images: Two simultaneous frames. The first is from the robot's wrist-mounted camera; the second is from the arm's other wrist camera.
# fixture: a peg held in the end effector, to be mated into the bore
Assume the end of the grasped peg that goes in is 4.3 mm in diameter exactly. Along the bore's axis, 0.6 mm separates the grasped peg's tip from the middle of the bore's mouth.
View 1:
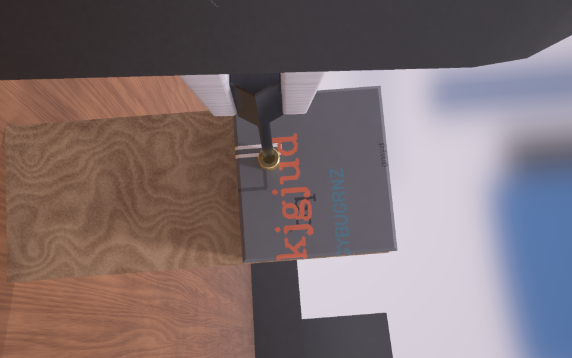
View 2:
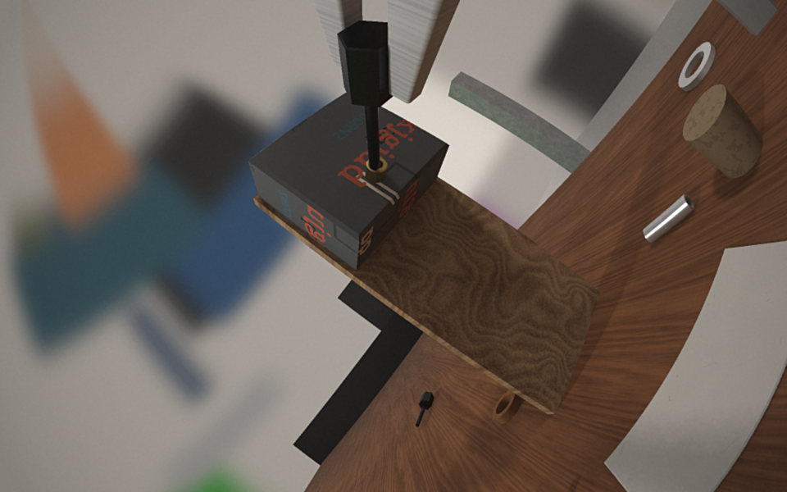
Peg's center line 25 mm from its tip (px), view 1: x=263, y=125
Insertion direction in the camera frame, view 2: [-0.14, 0.47, 0.87]
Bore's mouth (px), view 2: x=377, y=163

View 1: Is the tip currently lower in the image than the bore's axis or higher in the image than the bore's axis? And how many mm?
Higher, 1.9 mm

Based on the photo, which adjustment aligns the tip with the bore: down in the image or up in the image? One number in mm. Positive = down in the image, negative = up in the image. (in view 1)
1.9
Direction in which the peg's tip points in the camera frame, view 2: [-0.02, 0.32, 0.95]
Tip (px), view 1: x=268, y=152

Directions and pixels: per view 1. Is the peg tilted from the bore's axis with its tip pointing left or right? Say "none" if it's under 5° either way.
none

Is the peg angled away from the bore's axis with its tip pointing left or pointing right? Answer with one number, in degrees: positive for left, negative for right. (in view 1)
-0.9

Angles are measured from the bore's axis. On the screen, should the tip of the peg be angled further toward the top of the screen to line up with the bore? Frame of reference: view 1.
Yes

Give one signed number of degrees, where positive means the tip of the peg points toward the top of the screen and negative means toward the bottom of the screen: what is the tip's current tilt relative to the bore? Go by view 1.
-11.7
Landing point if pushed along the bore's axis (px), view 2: x=374, y=166
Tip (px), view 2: x=374, y=165
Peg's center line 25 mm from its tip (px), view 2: x=372, y=124
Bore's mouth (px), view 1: x=268, y=157
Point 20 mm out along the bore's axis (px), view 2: x=383, y=125
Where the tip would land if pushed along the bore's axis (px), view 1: x=268, y=152

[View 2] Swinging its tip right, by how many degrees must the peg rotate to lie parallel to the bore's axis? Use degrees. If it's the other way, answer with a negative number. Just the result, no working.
-6.0

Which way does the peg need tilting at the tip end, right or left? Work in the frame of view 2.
Left
